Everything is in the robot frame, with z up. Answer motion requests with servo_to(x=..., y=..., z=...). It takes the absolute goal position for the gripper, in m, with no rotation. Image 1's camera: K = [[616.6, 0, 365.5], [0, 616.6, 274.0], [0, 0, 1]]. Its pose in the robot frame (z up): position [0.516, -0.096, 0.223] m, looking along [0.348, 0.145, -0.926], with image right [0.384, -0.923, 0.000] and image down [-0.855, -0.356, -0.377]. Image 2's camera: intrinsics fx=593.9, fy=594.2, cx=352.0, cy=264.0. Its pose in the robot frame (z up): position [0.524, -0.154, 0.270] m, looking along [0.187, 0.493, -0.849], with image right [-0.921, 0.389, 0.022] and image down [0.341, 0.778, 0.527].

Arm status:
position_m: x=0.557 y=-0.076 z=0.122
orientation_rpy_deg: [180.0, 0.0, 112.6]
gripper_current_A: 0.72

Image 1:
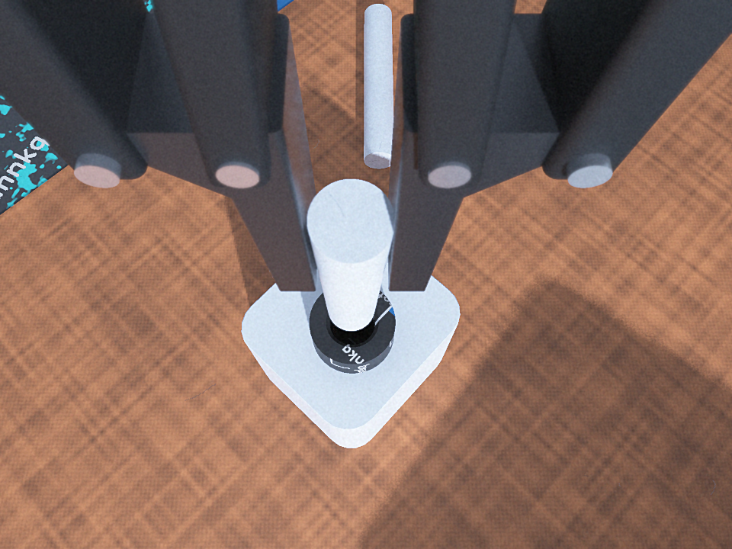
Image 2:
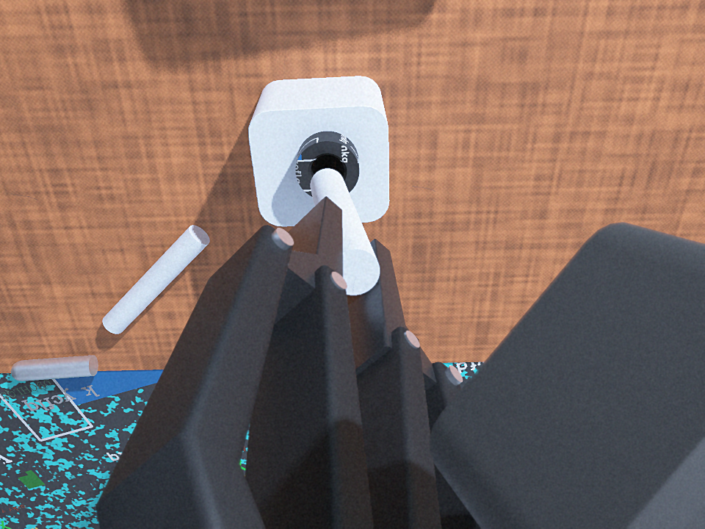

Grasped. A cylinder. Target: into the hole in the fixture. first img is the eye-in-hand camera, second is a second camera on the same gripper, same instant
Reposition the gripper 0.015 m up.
servo_to(x=0.557, y=-0.076, z=0.137)
